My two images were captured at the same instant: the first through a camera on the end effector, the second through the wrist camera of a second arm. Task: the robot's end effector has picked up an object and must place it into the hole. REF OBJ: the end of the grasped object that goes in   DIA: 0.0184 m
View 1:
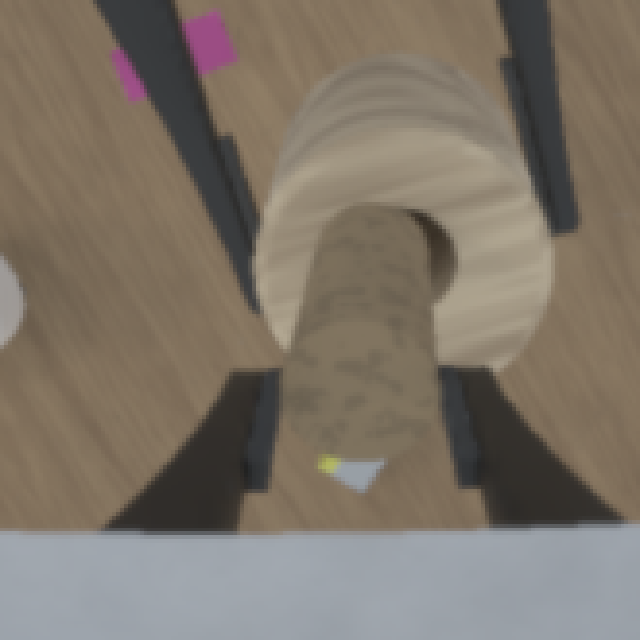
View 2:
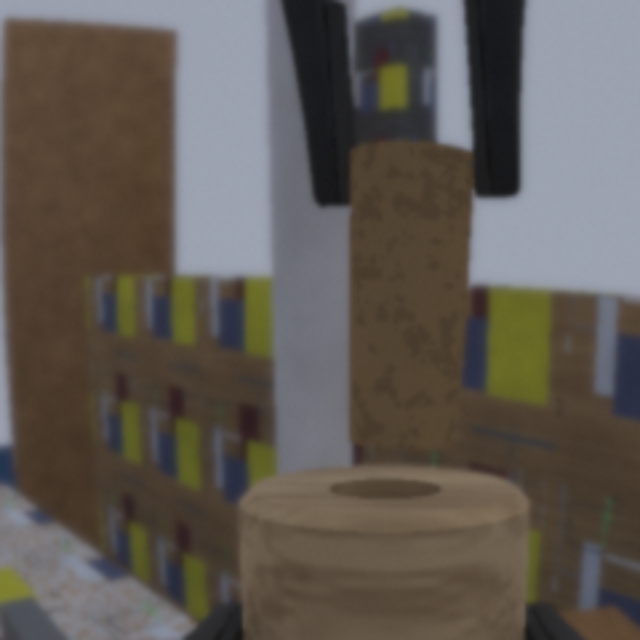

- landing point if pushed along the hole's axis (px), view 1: (372, 236)
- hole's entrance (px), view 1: (399, 263)
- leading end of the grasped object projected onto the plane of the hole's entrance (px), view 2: (403, 494)
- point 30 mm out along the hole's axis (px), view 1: (402, 339)
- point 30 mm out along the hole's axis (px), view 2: (385, 305)
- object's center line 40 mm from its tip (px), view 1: (361, 372)
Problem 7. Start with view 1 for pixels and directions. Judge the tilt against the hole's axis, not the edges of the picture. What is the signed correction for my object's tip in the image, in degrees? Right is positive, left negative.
-2°
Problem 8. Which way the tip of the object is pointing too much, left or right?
It points too much to the right.
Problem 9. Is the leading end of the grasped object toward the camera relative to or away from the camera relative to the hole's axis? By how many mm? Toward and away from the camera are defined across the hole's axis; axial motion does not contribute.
toward, 4.7 mm
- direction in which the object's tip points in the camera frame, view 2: [-0.03, 0.98, 0.19]
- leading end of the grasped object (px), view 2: (403, 442)
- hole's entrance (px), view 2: (385, 488)
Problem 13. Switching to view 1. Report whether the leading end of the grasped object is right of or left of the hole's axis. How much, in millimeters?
left, 4.2 mm
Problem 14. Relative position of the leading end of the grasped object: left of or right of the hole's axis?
left
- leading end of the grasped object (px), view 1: (372, 254)
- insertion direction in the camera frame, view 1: [0.01, -0.33, 0.94]
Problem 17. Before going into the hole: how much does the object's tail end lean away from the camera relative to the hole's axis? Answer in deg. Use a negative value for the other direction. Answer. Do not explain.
+1
